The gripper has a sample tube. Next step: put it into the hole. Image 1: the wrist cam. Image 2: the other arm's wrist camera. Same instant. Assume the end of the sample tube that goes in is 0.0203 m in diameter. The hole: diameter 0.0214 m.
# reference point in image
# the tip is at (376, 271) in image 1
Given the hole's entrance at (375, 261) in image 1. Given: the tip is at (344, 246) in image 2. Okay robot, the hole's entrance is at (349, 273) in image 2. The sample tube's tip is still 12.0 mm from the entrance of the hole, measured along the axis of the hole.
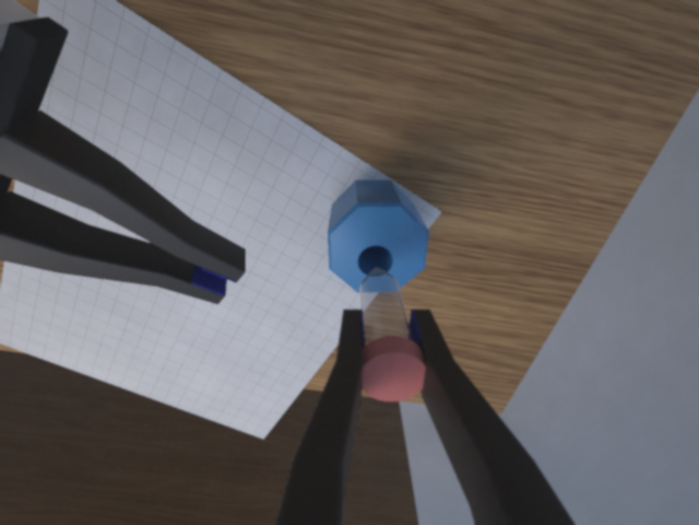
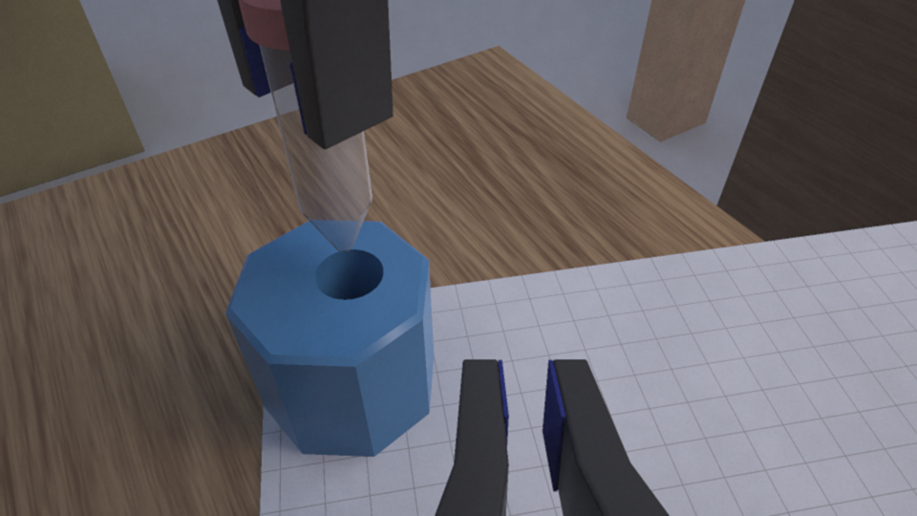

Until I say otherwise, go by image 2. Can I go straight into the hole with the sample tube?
Yes. It's lined up and straight, so guide it straight in.
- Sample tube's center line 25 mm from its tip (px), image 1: (380, 295)
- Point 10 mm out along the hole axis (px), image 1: (376, 269)
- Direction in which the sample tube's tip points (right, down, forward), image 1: [0.00, -0.47, 0.88]
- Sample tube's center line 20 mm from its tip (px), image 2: (334, 194)
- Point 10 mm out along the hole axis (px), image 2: (345, 251)
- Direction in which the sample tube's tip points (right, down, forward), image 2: [0.01, 0.69, 0.73]
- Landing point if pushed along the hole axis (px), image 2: (349, 273)
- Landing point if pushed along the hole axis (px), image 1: (375, 261)
